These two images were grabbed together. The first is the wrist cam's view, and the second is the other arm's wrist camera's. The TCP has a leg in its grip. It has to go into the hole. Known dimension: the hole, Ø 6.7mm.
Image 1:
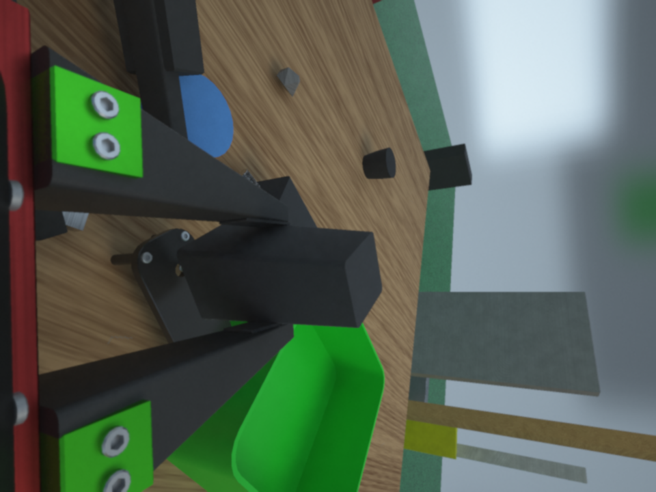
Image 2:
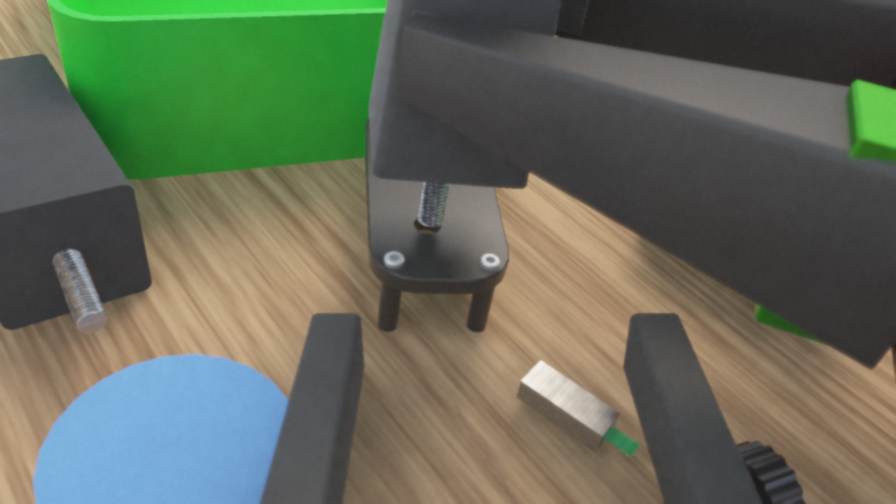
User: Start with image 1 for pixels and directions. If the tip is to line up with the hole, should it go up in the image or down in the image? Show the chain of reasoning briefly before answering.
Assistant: Tip at (184, 265), hole at (181, 269)
Gap along the axis ≈ 3.1 mm
Pushed straight in, it lands at (179, 266)
Its miss has a component of 3.8 px up in the image
Scale that way ≈ 2.17 px/mm
Offset = 3.8 / 2.17 = 1.8 mm
So: down
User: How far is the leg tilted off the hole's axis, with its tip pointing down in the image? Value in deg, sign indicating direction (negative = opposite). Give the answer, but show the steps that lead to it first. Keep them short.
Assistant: Tip at (184, 265)
50 mm back along its center line: (271, 271)
If it were straight, that would be at (272, 261)
The difference has a component of 10.5 px down in the image
At about 2.57 px/mm, that's 10.5 / 2.57 = 4.1 mm
Its tail end leans asin(4.1 / 50) = 5° that way, so its tip points up in the image
So: -5
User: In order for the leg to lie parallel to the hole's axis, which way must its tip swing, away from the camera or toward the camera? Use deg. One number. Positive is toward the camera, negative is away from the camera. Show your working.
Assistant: Tip at (184, 265)
50 mm back along its center line: (271, 271)
If it were straight, that would be at (272, 261)
The difference has a component of 0.6 px toward the camera
At about 1.59 px/mm, that's 0.6 / 1.59 = 0.4 mm
Its tail end leans asin(0.4 / 50) = 0° that way
So: 0
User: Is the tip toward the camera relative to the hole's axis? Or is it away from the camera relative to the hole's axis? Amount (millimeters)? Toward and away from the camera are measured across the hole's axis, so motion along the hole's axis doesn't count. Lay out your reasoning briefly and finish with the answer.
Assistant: Image 1: tip at (184, 265), hole at (181, 269)
Image 2: tip at (430, 220), hole at (427, 224)
Let g be the gap along the axis, d the offset away from image 1's camera, and s the offset downward in image 1
s ≈ -1.7 mm
In image 1 it looks 1.1 mm out along the axis: 0.63 g + 0.77 d + 0.01 s = 1.1
In image 2 it looks 0.5 mm across the axis (right is positive): -0.96 d + 0.29 s = 0.5
Solving: g = 3.0 mm, d = -1.0 mm
So: 1.0 mm toward
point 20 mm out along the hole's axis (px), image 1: (212, 268)
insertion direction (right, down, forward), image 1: [-0.87, 0.06, 0.48]
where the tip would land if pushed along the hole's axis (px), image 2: (428, 230)
